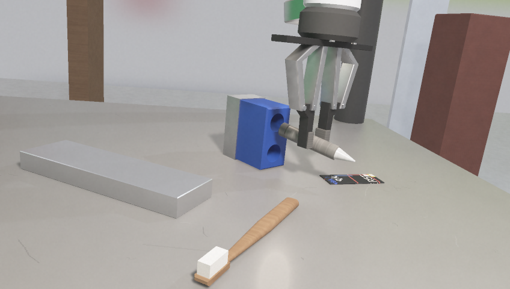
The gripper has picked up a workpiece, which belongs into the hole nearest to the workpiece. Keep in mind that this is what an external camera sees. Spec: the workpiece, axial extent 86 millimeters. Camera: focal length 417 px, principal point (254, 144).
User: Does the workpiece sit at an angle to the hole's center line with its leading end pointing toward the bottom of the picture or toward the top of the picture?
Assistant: up
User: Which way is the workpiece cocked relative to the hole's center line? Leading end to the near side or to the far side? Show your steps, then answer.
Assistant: If it were straight, the workpiece would be seen about 48° from end-on
It's seen about 69° from end-on
Its tail end leans 69 - 48 = 21° to the far side, so its leading end points to the near side
Final answer: near side
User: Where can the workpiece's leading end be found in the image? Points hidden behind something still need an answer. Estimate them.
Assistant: (281, 128)
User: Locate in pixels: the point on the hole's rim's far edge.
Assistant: (283, 124)
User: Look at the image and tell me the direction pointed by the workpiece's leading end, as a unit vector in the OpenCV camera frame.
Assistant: [-0.83, -0.40, 0.40]
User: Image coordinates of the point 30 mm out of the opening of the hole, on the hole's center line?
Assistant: (297, 129)
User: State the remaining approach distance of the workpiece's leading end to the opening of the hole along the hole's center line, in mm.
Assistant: 7.2 mm
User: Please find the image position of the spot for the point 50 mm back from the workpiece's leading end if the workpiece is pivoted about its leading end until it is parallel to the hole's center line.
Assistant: (316, 140)
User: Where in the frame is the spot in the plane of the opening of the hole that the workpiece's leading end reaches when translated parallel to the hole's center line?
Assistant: (276, 127)
